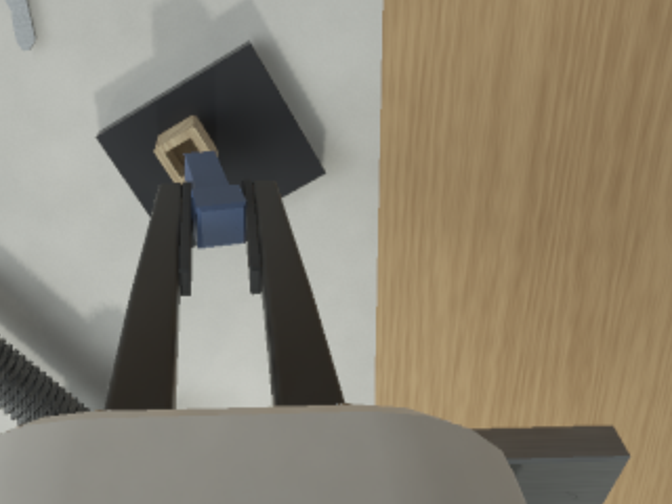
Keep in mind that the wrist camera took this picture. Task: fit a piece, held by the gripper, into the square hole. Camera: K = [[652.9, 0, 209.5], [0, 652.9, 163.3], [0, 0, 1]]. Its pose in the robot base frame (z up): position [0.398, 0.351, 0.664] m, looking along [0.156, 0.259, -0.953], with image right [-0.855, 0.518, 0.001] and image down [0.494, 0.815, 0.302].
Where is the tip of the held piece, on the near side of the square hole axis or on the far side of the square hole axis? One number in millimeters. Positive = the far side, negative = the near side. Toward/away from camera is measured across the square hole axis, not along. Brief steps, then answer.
Tip at x=199, y=165, square hole at x=185, y=157
Gap along the axis ≈ 13.5 mm
Pushed straight in, it lands at x=200, y=152
Its miss has a component of 6.7 px to the near side
Scale that way ≈ 3.08 px/mm
Offset = 6.7 / 3.08 = 2.2 mm
Answer: -2.2

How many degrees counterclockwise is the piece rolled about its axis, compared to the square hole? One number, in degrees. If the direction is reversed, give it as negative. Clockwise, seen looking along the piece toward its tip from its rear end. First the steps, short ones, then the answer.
Across its tip, its midline runs from x=184, y=167 to x=214, y=164
Matched to the square hole, that would run from x=186, y=173 to x=212, y=157
So it's rolled about 29° clockwise
Answer: -29

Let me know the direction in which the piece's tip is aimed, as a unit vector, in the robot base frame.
[0.07, -0.23, -0.97]

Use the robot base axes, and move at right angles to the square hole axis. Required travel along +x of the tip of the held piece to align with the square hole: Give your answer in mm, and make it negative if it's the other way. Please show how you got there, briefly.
Move right ≈ -4.3 mm, along [-0.81, 0.59, 0.00]
Move to the far side ≈ 2.2 mm, along [0.59, 0.81, 0.00]
x: -4.3 × -0.81 + 2.2 × 0.59 = 4.8 mm
Answer: 4.8

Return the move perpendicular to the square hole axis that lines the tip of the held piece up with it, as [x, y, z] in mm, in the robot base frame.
[4.8, -0.8, 0.0]

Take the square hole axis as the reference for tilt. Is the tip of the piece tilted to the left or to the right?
The tip is tilted to the left.

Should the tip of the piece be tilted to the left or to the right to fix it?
The tip should be tilted to the right.

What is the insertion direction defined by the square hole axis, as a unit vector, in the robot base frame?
[0.00, 0.00, -1.00]

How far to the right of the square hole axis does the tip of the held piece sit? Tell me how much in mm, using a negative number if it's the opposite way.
4.3

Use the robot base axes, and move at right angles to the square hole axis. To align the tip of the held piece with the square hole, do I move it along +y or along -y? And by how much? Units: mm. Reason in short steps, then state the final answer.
Move right ≈ -4.3 mm, along [-0.81, 0.59, 0.00]
Move to the far side ≈ 2.2 mm, along [0.59, 0.81, 0.00]
y: -4.3 × 0.59 + 2.2 × 0.81 = -0.8 mm
Answer: -y, 0.8 mm

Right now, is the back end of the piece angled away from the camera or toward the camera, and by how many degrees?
Away from the camera, 9 degrees

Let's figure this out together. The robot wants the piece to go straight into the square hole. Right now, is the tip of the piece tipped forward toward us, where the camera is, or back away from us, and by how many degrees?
Forward toward us, 9 degrees.

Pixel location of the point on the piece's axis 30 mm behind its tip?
x=219, y=219

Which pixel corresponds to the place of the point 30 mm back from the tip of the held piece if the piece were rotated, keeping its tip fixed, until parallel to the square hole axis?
x=197, y=202
